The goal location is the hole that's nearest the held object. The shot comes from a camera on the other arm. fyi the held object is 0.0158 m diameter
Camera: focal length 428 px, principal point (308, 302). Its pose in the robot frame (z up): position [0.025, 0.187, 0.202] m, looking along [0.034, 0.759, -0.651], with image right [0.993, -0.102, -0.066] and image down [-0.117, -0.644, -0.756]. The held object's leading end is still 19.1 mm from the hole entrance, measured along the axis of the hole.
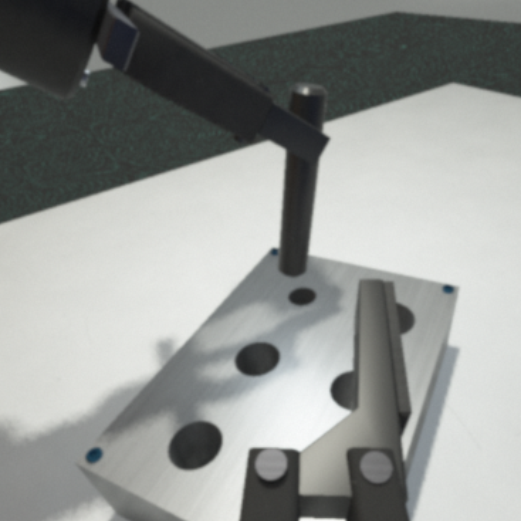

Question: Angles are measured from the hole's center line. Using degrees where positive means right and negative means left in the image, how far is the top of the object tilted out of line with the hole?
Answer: 10°
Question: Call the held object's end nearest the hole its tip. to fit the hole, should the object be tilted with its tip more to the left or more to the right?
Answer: right
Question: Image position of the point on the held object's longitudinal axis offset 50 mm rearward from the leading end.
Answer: (300, 179)
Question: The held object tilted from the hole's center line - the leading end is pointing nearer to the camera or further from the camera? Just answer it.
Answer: nearer
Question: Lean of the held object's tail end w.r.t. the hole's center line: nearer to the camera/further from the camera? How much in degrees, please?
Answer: further, 5 degrees
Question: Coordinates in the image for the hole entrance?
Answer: (302, 296)
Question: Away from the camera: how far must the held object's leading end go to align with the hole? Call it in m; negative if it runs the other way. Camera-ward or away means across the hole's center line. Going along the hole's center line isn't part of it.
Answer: 0.0015
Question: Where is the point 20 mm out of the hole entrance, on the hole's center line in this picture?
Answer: (299, 267)
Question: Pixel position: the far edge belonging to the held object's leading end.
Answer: (291, 265)
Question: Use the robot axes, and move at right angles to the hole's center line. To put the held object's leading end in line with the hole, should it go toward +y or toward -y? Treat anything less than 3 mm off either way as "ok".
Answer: ok
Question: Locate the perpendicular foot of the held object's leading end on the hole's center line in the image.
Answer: (299, 269)
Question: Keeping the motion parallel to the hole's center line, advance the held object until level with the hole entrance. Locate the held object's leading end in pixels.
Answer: (295, 298)
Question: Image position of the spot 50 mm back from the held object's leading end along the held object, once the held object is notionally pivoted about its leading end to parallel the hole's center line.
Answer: (282, 183)
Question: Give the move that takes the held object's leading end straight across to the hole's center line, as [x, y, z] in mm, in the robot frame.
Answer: [4.2, 1.4, 0.0]
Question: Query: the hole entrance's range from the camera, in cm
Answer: 24.1 cm
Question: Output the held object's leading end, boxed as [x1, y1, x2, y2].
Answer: [281, 265, 302, 277]
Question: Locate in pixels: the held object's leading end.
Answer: (292, 271)
